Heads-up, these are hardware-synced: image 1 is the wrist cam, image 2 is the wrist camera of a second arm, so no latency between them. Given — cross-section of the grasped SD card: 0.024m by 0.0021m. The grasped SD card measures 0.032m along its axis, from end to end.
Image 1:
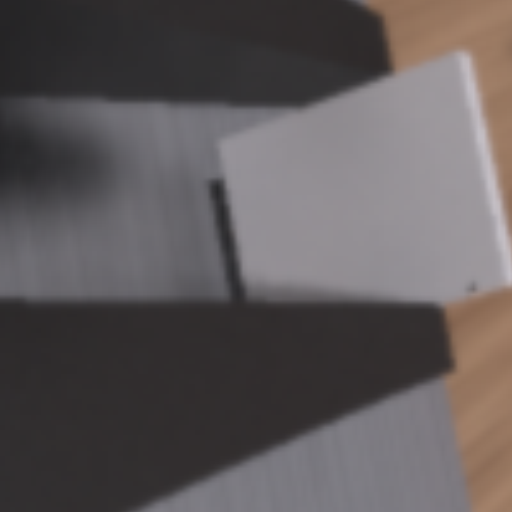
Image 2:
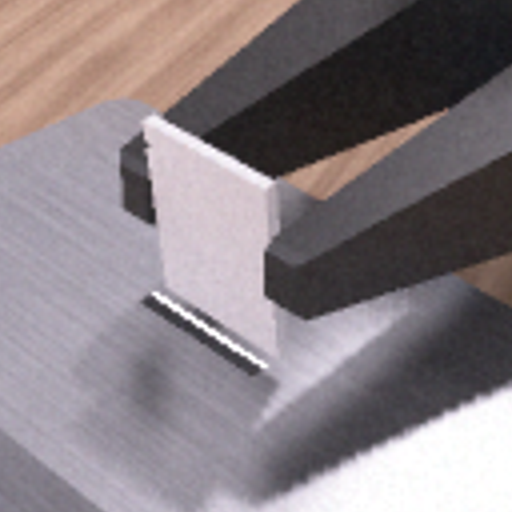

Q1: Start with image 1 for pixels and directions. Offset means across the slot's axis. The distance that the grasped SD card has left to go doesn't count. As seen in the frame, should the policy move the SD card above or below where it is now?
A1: Below
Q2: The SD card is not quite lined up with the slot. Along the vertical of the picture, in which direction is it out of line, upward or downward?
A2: Upward
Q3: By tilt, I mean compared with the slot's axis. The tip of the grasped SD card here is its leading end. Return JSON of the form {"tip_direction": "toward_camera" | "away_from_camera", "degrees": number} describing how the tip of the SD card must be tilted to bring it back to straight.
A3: {"tip_direction": "away_from_camera", "degrees": 6.0}
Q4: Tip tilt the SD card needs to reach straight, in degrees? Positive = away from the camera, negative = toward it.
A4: +6.0°
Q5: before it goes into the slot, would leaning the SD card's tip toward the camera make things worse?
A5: yes
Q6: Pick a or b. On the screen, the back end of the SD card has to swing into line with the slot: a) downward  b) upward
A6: b
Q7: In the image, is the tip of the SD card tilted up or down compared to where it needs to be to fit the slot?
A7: up
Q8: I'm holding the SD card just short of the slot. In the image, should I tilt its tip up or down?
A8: Down
